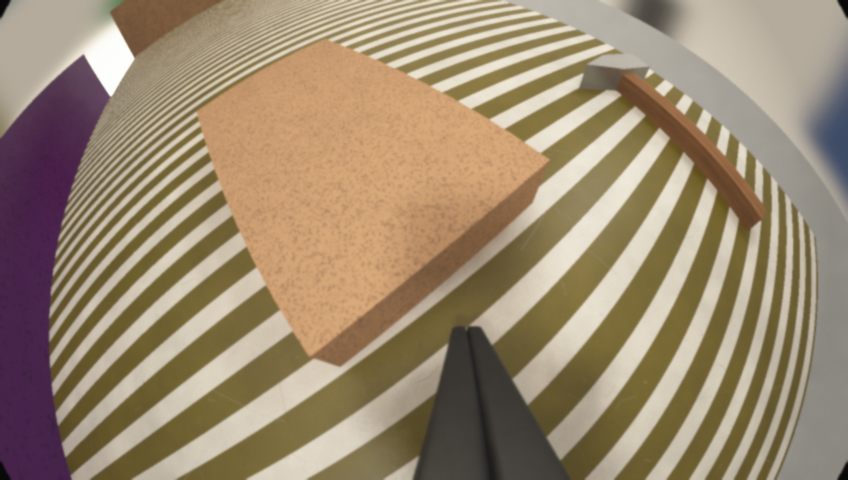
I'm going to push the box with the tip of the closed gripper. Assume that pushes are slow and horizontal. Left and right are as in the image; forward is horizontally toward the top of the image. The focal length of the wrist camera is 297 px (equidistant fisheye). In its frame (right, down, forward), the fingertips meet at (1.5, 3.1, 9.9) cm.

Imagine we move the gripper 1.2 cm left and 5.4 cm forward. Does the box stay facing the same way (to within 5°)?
No.

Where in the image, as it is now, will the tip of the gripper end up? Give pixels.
(429, 203)
